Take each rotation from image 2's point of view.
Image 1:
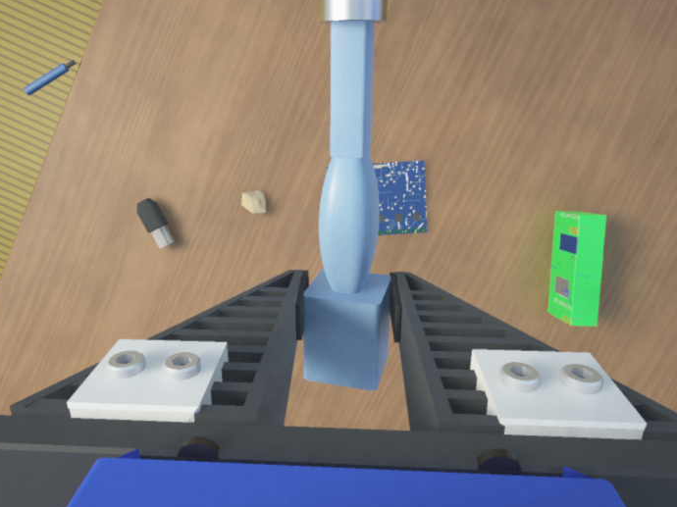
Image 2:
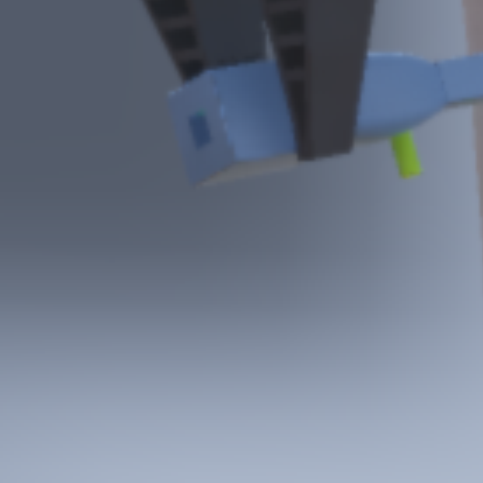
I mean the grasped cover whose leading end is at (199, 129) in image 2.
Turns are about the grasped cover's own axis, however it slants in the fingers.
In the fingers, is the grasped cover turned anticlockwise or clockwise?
anticlockwise
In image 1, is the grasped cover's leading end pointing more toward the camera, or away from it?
away
